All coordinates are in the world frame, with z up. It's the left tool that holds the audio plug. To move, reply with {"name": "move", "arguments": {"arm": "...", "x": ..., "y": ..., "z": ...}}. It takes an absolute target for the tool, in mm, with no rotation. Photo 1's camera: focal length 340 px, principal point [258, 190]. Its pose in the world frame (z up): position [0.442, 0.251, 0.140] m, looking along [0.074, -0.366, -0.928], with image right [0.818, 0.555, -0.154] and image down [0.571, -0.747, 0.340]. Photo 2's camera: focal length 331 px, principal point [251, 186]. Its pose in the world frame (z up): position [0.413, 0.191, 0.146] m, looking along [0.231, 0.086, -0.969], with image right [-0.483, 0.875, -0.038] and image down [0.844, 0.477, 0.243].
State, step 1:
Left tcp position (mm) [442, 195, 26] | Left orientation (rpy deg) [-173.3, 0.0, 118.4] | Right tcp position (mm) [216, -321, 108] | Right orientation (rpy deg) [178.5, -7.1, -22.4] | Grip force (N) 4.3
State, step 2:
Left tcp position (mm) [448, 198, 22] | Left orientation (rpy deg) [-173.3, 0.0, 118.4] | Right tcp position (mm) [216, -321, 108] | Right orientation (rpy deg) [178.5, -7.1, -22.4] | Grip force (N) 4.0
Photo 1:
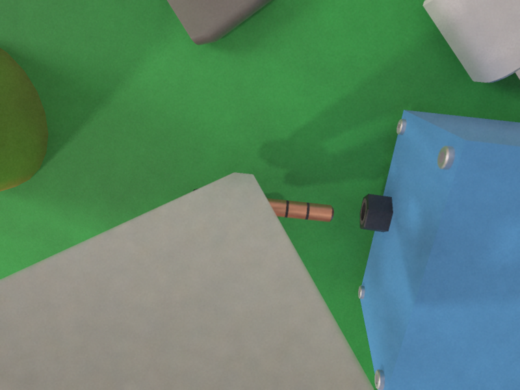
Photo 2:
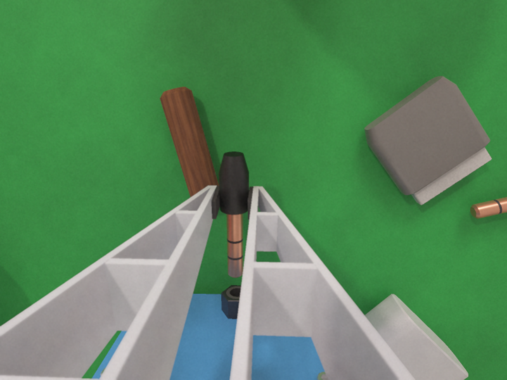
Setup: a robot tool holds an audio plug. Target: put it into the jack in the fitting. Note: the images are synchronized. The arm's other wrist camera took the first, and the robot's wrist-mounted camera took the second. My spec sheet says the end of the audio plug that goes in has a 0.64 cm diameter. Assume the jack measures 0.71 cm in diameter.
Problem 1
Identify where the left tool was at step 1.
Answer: [442, 195, 26]
